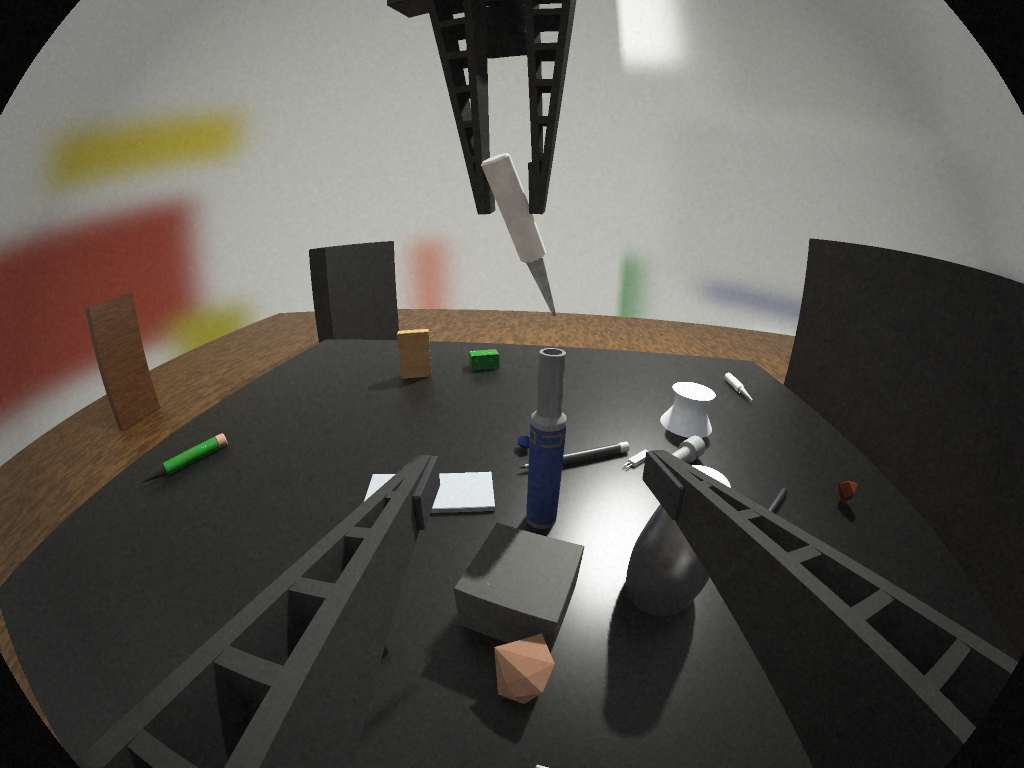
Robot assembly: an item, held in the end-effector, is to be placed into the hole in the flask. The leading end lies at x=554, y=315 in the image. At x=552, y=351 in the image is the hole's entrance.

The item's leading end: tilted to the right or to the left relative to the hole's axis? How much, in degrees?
18° right
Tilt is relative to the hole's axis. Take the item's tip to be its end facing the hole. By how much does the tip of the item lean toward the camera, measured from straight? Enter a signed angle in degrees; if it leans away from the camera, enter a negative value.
-24°
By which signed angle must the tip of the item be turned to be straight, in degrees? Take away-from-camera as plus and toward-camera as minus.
-24°
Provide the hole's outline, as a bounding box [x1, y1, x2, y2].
[542, 348, 562, 355]
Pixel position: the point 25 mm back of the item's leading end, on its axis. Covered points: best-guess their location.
x=540, y=276
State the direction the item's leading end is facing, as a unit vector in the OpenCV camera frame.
[0.34, 0.67, 0.66]
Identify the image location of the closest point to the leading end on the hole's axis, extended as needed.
x=554, y=315
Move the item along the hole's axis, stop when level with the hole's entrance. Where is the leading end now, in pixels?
x=552, y=351
